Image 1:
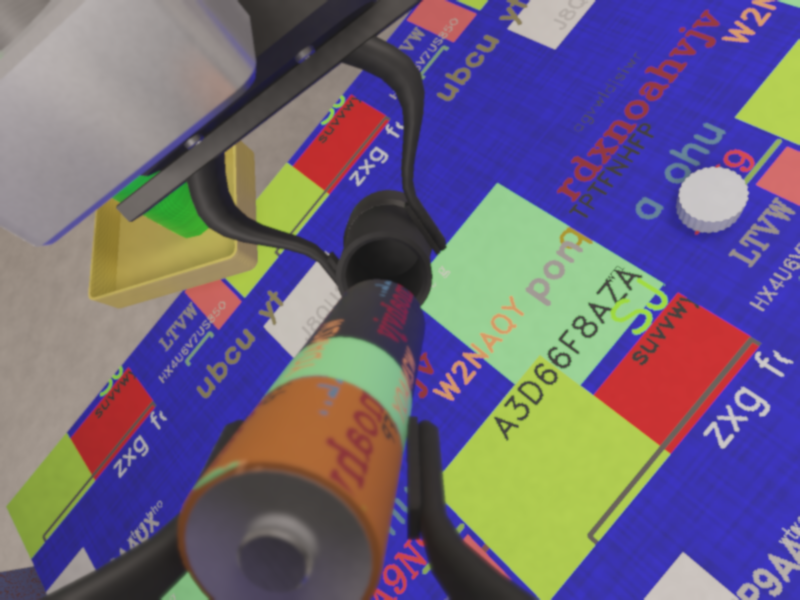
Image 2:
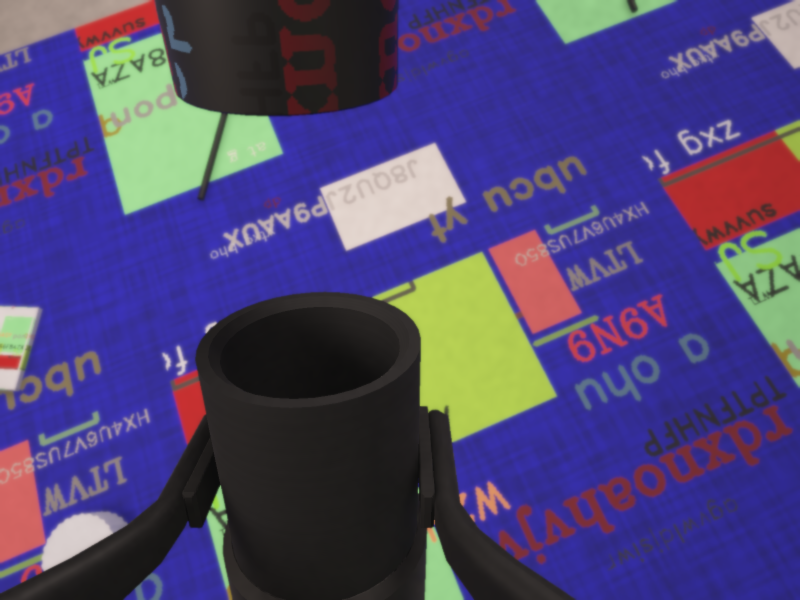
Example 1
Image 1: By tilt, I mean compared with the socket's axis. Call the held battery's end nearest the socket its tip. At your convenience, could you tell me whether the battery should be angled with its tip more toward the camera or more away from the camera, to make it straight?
Toward

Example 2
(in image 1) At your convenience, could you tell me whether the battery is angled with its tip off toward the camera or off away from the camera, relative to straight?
Away

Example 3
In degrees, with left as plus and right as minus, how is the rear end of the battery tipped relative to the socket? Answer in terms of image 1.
+6°

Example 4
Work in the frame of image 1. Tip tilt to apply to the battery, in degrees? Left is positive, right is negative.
+6°

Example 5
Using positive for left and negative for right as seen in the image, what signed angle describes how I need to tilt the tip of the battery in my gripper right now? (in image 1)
6°
